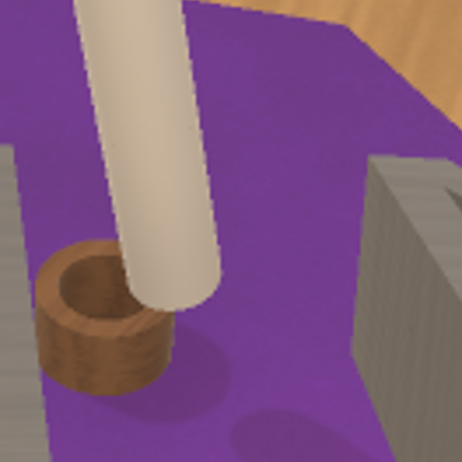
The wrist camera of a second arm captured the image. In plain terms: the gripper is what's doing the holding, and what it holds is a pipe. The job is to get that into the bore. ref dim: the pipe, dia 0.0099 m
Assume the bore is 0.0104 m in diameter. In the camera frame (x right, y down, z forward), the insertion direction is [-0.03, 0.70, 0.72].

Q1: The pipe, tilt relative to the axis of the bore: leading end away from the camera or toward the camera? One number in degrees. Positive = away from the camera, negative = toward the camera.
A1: 5
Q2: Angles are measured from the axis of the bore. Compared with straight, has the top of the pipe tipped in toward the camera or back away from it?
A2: It has tipped 5 degrees in toward the camera.
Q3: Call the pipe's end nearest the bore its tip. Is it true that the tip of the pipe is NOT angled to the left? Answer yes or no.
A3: yes
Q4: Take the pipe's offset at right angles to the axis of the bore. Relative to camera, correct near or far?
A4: Far
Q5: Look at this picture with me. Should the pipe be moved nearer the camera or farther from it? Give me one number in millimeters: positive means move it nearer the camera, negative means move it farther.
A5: -5.8 mm
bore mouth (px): x=106, y=287
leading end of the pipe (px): x=174, y=275
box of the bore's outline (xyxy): [58, 254, 153, 320]
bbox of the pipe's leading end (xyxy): [127, 240, 221, 310]
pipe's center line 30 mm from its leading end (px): x=138, y=67
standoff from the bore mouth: 0.80 cm
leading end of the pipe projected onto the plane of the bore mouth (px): x=169, y=329
